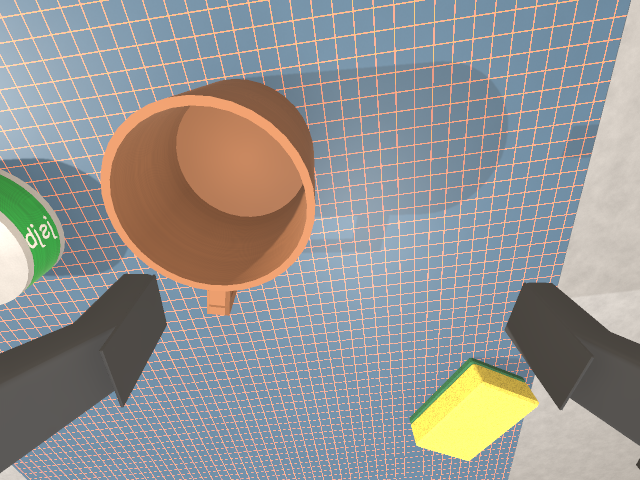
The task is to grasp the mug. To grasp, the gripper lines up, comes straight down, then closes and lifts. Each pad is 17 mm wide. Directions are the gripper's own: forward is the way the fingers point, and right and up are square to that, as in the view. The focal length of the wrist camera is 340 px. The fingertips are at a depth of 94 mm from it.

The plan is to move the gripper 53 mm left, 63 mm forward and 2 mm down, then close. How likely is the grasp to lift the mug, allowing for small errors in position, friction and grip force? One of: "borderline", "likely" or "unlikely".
likely
